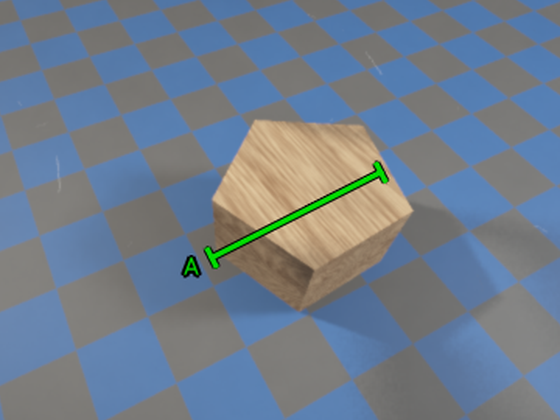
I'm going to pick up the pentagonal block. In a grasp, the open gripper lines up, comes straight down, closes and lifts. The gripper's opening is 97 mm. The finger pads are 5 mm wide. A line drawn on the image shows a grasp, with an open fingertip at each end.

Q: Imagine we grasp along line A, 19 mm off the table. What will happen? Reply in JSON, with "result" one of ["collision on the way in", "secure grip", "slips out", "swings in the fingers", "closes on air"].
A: {"result": "secure grip"}
